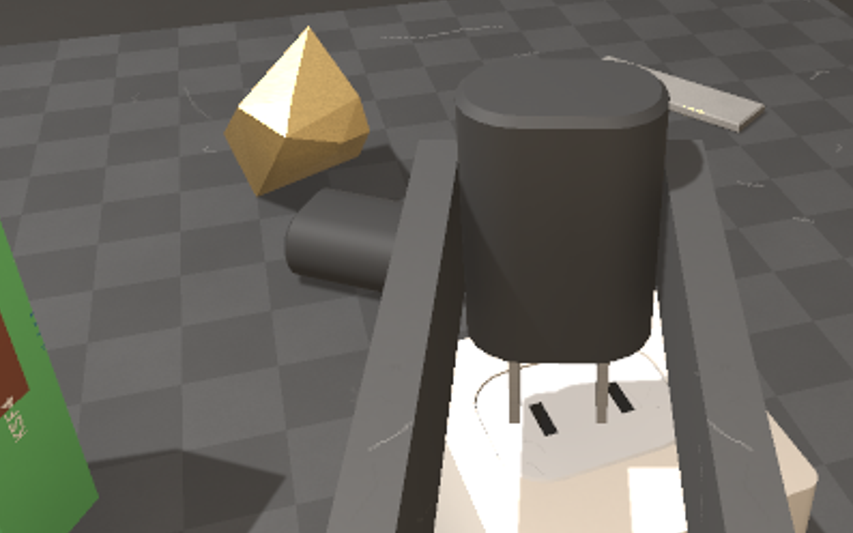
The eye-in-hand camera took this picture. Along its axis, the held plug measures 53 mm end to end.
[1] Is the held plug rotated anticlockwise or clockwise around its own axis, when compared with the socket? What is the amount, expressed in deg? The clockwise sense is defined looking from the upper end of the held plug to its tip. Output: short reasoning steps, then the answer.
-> Across its tip, its midline runs from (510, 409) to (605, 410)
Matched to the socket, that would run from (513, 422) to (601, 397)
So it's rolled about 23° clockwise
Answer: Clockwise, 23°

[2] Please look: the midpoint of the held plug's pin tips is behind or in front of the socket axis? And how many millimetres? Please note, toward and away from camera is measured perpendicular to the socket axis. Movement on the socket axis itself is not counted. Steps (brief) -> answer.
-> Tip at (558, 409), socket at (581, 407)
Gap along the axis ≈ 3.1 mm
Pushed straight in, it lands at (557, 424)
Its miss has a component of 17.7 px toward the viewer
Scale that way ≈ 4.72 px/mm
Offset = 17.7 / 4.72 = 3.8 mm
Answer: In front, 3.8 mm

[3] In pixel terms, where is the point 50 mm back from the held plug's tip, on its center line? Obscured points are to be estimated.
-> (562, 110)

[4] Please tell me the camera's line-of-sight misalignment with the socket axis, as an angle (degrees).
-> 46°

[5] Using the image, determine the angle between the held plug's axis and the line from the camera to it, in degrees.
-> 46°

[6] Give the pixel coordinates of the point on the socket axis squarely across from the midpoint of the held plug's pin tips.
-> (582, 392)
